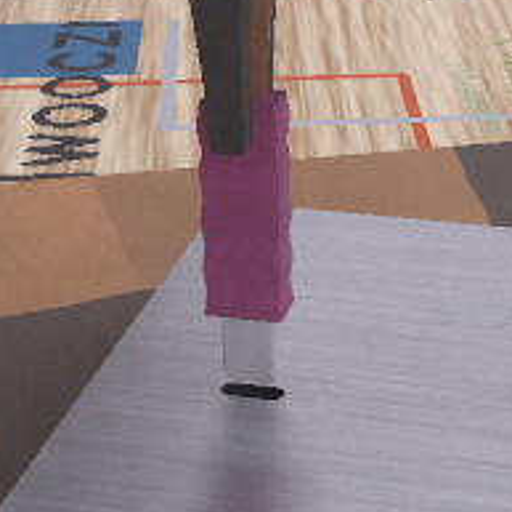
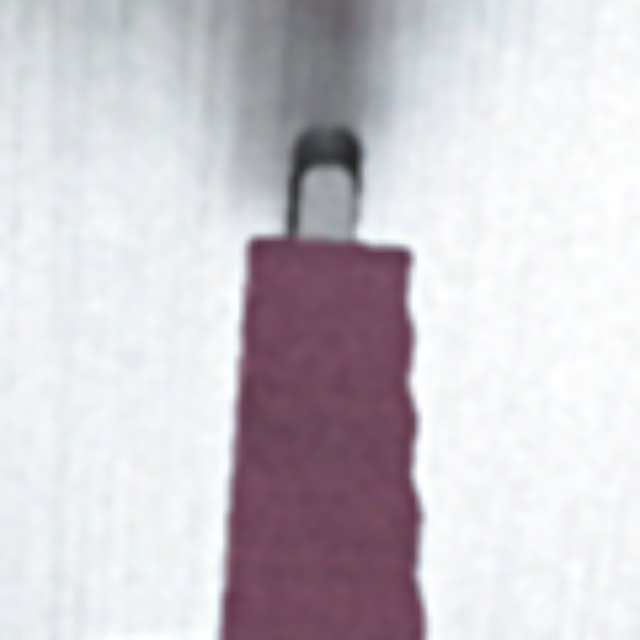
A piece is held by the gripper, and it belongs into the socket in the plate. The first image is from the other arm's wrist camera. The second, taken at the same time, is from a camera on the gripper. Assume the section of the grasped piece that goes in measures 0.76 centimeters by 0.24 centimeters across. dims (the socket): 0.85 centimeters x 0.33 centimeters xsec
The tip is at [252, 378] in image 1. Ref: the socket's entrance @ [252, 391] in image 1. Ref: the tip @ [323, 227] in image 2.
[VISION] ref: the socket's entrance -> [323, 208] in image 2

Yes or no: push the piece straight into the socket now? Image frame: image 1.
Yes. It's lined up and straight, so guide it straight in.

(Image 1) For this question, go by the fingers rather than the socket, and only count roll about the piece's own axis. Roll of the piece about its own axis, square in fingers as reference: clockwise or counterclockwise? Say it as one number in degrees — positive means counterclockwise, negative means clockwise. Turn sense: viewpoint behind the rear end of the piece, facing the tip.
-3
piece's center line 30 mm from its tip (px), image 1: [245, 164]
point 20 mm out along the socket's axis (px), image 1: [247, 252]
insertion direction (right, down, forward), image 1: [0.00, 0.91, 0.41]
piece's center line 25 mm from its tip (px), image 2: [317, 546]
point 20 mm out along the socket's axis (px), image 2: [317, 446]
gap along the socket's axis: 1.8 mm
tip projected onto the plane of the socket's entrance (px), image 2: [324, 208]
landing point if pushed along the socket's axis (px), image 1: [252, 391]
